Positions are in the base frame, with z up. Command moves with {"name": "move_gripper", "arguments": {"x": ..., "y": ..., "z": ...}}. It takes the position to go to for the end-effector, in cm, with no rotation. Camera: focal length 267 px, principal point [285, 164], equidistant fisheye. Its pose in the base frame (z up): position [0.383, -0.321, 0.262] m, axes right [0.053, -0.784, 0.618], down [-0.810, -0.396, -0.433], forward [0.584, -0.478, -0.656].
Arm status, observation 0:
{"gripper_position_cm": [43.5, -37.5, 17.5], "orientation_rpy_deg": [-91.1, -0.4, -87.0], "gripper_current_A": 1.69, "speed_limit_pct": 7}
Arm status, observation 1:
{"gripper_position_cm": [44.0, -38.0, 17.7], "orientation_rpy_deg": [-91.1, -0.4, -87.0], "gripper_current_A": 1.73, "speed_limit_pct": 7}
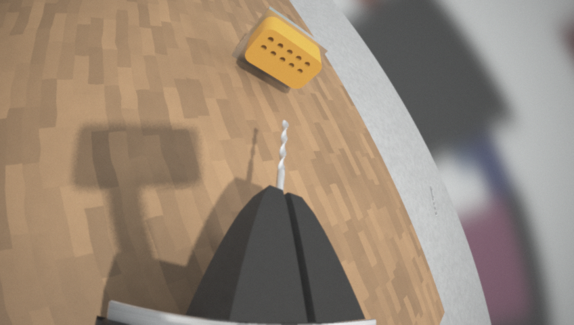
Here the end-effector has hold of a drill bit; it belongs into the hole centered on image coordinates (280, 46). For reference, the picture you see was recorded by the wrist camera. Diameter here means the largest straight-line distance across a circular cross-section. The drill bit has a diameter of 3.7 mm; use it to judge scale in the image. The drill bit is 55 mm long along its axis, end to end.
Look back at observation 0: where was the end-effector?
[43.5, -37.5, 17.5]

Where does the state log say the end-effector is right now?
[44.0, -38.0, 17.7]

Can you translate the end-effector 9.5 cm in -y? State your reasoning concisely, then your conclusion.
Now at [44.0, -38.0, 17.7]
Move by [0.0, -9.5, 0.0]
x: 44.0 + 0.0 = 44.0
y: -38.0 - 9.5 = -47.5
z: 17.7 + 0.0 = 17.7
Final answer: {"name": "move_gripper", "arguments": {"x": 44.0, "y": -47.5, "z": 17.7}}

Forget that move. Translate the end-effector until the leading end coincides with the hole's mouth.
{"name": "move_gripper", "arguments": {"x": 51.1, "y": -37.0, "z": 17.7}}
